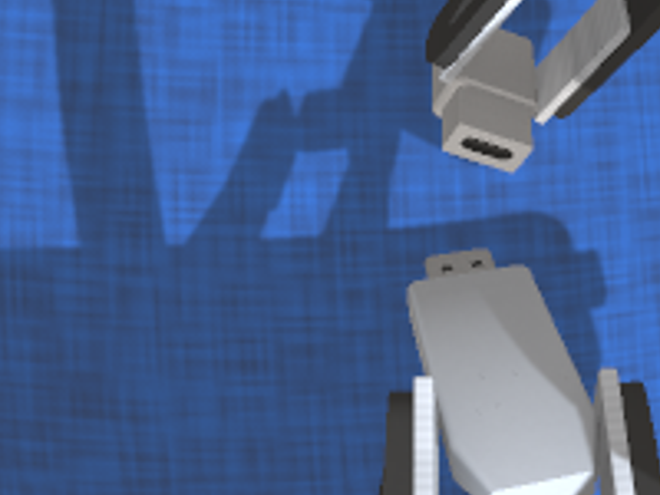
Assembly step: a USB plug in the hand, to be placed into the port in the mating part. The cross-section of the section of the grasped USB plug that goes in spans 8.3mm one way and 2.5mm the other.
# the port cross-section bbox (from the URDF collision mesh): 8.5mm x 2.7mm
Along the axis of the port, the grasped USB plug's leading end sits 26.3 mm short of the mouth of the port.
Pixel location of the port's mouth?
(487, 149)

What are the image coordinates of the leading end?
(457, 258)

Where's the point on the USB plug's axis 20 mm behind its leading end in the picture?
(493, 361)

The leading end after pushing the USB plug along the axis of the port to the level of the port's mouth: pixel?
(454, 111)

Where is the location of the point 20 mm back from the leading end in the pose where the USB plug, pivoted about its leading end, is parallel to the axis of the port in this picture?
(460, 398)

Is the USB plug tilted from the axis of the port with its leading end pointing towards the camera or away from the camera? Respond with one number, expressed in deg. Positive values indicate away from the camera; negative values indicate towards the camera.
18

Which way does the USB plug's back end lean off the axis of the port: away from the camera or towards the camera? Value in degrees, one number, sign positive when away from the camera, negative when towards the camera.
-18

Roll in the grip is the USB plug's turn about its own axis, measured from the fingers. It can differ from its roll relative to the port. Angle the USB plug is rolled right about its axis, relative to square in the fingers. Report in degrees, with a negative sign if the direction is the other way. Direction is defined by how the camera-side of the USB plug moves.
-2

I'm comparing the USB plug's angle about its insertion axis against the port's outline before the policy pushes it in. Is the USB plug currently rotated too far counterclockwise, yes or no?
Yes.

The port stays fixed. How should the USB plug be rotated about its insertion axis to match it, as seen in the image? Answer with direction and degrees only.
clockwise 28 degrees

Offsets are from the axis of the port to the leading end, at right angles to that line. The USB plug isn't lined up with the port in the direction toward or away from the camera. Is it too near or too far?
Too near

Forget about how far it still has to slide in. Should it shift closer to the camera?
No
